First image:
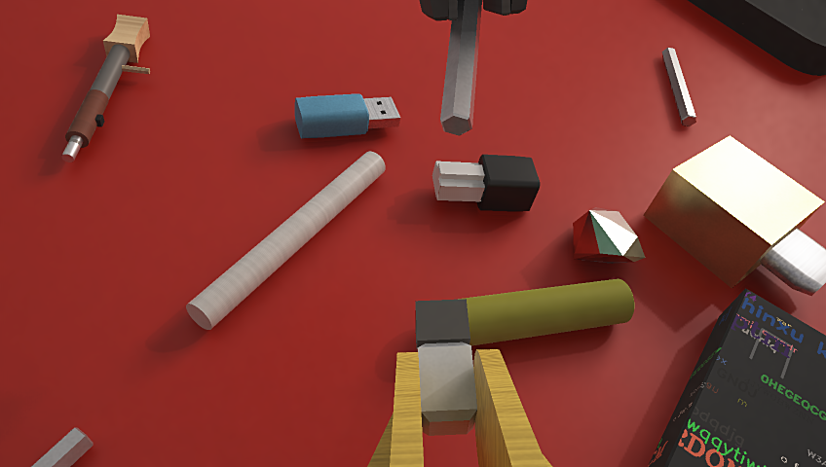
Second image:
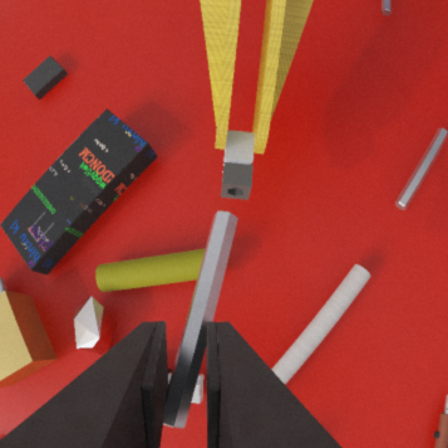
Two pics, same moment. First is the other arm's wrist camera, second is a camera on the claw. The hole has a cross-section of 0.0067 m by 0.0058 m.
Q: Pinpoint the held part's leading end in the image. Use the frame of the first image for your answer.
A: (456, 125)
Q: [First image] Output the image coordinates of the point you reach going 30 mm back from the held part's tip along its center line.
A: (466, 21)
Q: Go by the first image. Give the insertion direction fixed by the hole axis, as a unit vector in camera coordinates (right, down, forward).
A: [0.04, 0.82, -0.57]
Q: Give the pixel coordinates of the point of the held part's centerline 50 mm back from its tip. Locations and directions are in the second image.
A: (174, 413)
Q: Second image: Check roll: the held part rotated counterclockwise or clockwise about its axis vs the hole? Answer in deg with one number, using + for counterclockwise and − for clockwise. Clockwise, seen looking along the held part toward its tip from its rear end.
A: -14
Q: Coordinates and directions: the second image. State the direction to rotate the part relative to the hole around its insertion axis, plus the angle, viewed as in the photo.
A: counterclockwise, 14°
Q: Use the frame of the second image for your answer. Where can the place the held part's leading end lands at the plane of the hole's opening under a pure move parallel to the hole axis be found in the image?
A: (232, 141)
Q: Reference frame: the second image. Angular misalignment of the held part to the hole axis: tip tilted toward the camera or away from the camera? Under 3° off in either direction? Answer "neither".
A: neither
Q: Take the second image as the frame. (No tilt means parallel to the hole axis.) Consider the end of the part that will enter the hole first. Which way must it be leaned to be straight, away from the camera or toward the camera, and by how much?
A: Toward the camera, 2°
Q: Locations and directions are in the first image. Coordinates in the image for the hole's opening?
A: (439, 312)
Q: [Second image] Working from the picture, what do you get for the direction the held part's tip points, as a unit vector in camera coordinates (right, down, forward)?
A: [0.25, -0.91, 0.33]
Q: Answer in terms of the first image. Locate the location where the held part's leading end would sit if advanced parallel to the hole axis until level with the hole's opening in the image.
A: (467, 224)
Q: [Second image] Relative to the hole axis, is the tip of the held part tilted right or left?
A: Right
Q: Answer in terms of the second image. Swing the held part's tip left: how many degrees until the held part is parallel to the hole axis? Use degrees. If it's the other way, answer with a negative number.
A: 9
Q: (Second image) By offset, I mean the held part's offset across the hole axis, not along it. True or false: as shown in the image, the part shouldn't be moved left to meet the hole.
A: True
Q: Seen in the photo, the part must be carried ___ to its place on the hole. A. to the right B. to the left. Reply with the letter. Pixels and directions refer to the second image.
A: A
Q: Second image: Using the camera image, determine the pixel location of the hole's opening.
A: (235, 191)
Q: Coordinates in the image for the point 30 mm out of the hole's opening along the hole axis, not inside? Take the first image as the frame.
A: (431, 198)
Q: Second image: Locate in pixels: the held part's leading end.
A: (226, 215)
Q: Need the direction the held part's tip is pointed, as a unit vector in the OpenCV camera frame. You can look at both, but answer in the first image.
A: [-0.11, 0.83, -0.54]
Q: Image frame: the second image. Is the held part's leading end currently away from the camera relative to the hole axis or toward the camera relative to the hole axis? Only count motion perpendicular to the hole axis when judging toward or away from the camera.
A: Toward
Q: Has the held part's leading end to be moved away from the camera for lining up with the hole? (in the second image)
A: Yes
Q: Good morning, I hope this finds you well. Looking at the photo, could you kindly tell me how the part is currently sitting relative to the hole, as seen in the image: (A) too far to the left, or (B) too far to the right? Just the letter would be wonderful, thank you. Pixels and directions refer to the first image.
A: B
